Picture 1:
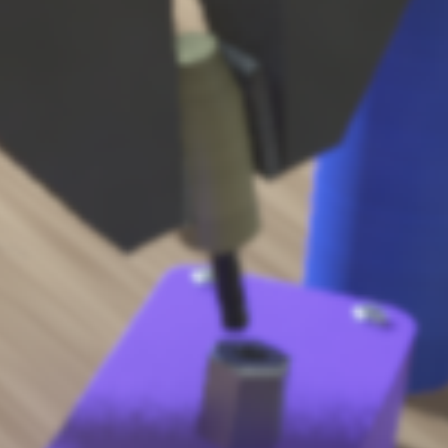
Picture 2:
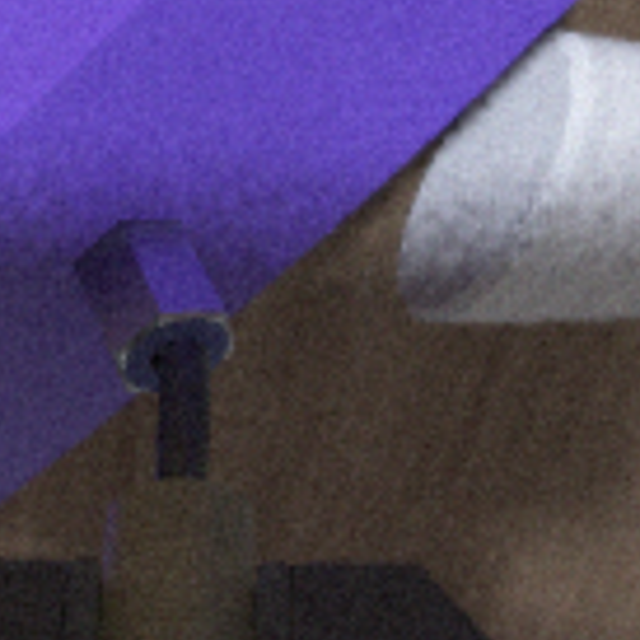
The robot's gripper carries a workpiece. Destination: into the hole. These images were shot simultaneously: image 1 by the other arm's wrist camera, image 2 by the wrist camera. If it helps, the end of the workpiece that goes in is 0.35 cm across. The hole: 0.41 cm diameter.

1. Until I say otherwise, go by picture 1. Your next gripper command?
Swing the workpiece's back end 14° to the right and 15° further from the camera, pivoting on its tip. Move the workpiece 2 mm to the right and 2 mm nearer to the camera. Then guide it straight in.

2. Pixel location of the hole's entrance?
(250, 353)

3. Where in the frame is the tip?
(236, 328)

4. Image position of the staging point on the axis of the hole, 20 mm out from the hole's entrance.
(274, 189)

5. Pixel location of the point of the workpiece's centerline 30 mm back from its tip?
(197, 108)

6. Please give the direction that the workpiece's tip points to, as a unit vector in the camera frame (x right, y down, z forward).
[0.24, 0.85, 0.48]

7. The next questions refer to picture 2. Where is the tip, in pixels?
(185, 348)

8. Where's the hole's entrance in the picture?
(176, 355)

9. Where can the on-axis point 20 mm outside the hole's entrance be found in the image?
(278, 573)

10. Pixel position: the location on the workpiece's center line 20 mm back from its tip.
(177, 595)

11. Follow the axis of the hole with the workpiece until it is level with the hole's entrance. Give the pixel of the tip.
(177, 330)

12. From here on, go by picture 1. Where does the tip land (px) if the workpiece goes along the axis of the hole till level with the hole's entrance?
(234, 342)

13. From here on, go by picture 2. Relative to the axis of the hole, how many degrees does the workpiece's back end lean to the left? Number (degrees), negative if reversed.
+20
